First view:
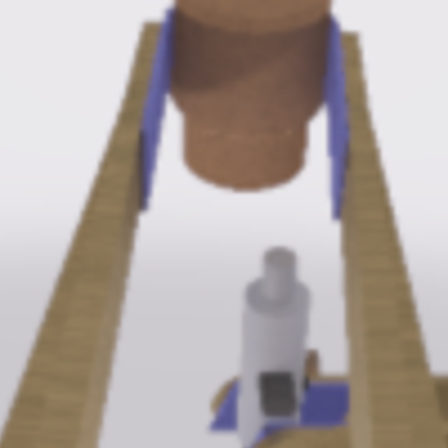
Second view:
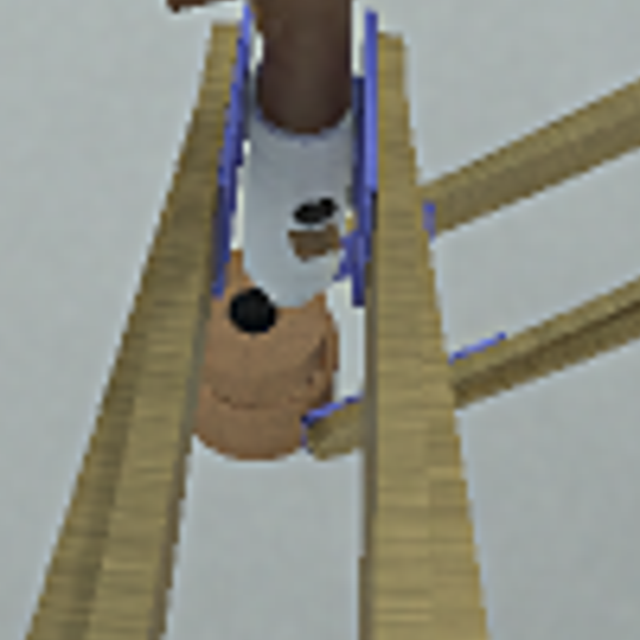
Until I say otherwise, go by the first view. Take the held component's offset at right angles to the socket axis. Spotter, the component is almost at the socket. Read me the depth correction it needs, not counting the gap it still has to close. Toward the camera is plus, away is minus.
-1.6 mm

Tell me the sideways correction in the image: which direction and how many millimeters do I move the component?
Left, 5.5 mm

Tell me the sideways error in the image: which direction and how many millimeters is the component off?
Right, 5.5 mm

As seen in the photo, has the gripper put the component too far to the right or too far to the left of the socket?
It has put it too far to the right.
